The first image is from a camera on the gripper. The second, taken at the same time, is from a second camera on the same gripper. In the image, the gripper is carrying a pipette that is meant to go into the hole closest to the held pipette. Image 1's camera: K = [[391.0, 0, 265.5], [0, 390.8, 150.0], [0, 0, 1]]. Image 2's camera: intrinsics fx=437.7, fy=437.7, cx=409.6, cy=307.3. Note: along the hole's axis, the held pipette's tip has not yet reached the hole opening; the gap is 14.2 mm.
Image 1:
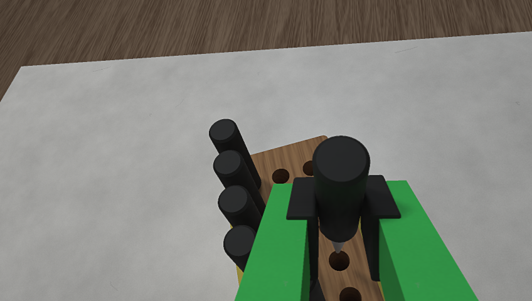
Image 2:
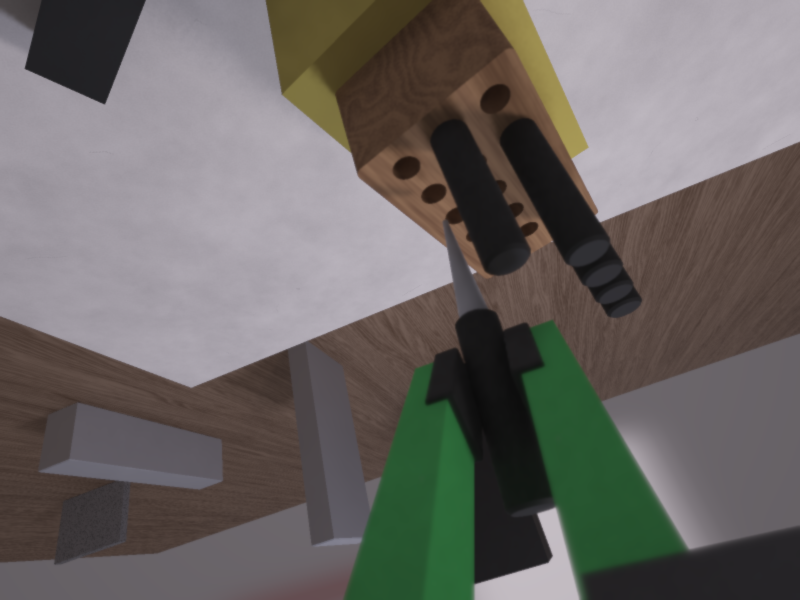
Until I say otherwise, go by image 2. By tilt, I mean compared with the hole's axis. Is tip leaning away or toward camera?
away
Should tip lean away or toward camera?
toward
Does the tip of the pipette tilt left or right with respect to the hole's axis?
Right
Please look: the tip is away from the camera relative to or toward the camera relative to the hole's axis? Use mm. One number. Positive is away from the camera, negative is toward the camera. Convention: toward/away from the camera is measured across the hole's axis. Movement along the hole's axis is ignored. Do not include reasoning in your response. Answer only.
0
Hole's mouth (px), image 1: (339, 260)
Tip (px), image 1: (337, 251)
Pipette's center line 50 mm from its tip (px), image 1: (338, 217)
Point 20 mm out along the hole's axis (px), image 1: (337, 246)
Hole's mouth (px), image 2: (433, 193)
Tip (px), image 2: (445, 221)
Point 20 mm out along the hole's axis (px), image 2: (449, 233)
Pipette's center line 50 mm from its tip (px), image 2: (482, 340)
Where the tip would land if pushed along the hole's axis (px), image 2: (433, 193)
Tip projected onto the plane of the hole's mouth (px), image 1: (339, 260)
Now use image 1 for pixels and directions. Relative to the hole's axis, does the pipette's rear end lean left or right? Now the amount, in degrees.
Right, 2°
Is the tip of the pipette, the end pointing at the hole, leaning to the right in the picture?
No
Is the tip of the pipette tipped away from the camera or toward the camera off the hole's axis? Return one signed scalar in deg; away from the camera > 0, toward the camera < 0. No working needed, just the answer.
6
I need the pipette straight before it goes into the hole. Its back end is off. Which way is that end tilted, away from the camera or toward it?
Toward the camera.
